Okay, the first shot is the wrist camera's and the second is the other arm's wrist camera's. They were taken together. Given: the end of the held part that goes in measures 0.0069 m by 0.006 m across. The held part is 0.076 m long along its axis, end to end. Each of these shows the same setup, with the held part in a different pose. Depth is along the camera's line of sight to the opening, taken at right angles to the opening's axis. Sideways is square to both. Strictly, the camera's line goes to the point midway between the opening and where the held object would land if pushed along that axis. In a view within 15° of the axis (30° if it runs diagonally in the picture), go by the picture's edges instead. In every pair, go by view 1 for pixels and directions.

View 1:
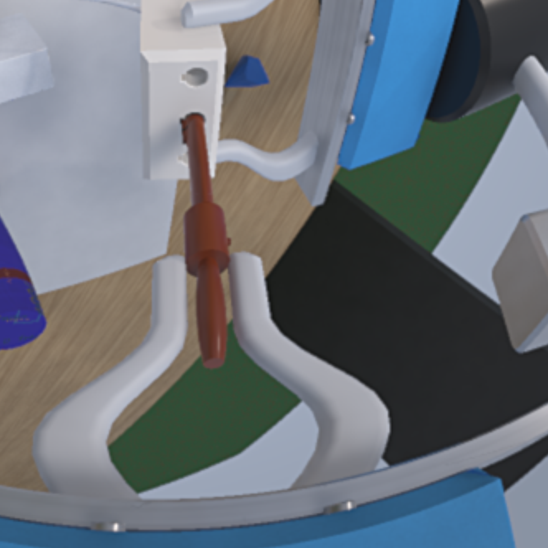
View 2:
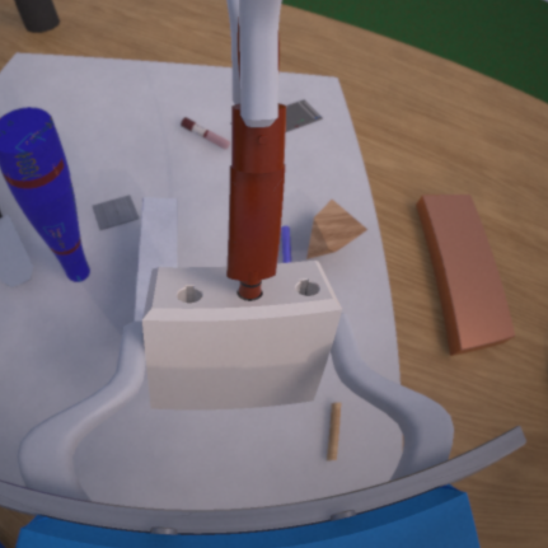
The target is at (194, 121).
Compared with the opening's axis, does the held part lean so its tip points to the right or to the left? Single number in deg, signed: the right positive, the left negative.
0
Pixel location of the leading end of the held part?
(194, 121)
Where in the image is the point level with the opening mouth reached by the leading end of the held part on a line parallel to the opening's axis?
(194, 121)

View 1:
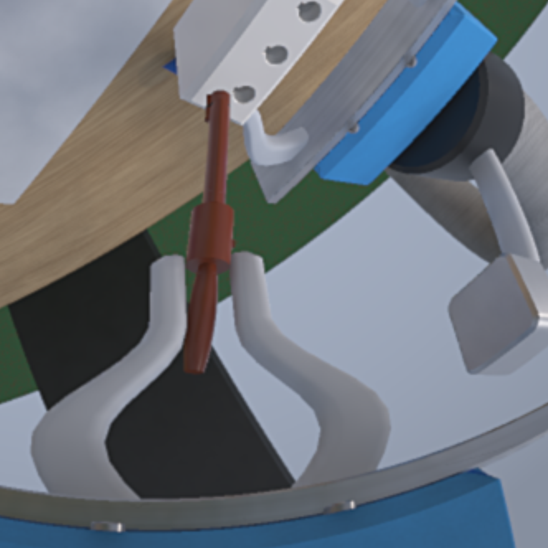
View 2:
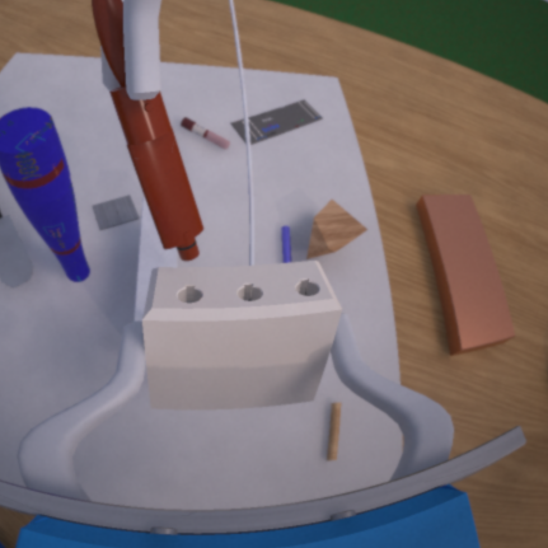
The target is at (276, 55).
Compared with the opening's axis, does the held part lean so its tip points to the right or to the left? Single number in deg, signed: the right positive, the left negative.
11
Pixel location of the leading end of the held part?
(220, 96)
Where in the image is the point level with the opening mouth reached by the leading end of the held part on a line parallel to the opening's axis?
(217, 82)
